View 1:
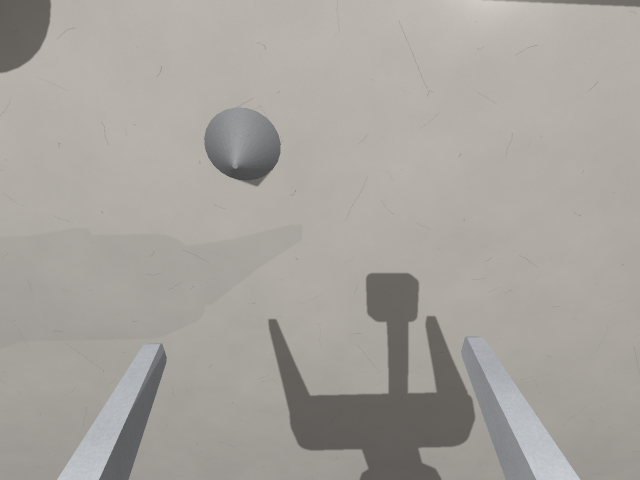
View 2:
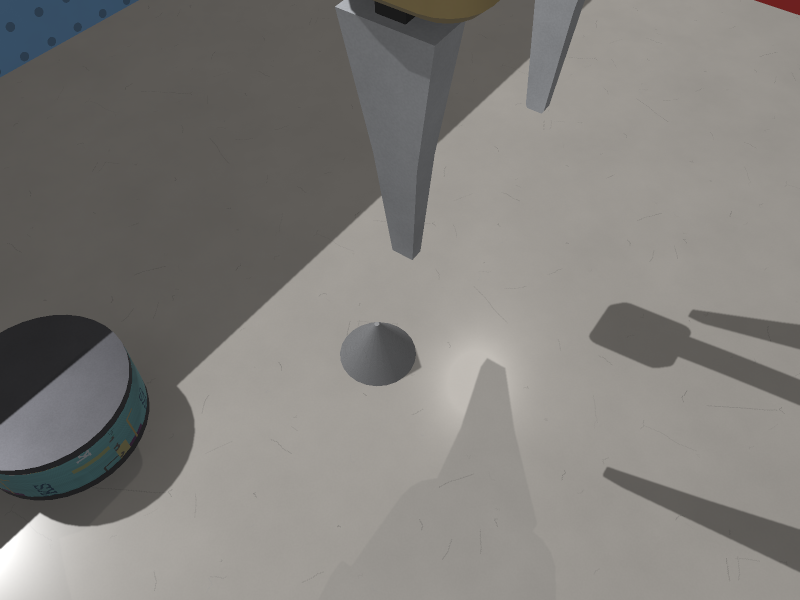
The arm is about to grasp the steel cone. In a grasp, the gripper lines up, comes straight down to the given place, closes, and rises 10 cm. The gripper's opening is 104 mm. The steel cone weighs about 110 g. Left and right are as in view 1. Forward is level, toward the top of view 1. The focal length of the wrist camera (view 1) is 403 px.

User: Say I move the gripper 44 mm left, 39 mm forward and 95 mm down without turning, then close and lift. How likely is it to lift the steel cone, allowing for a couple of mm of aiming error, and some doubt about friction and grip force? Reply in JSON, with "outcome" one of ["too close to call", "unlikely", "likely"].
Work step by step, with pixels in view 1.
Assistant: Open fingertips: [114, 144] and [327, 142]
Their height above the table: 24 mm
Way in: clear.
Between the pads: nothing. They close 1 mm to the side of it.
Answer: {"outcome": "unlikely"}

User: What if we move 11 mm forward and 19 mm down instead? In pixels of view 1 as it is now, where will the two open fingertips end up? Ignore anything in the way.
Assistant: [173, 289] and [452, 284]
